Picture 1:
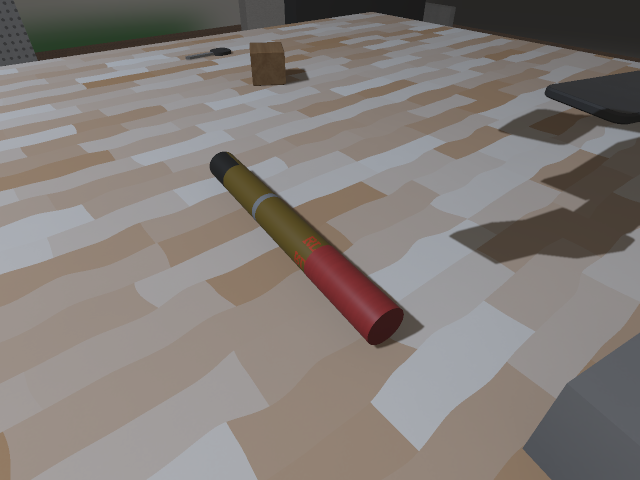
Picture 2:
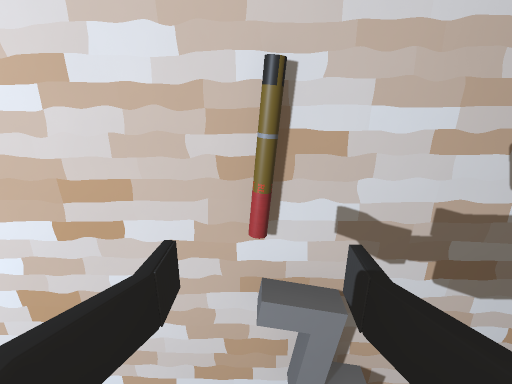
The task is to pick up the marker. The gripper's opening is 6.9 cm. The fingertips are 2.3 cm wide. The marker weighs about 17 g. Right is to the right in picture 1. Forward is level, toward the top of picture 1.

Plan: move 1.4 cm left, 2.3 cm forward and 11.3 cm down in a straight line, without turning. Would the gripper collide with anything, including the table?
No.
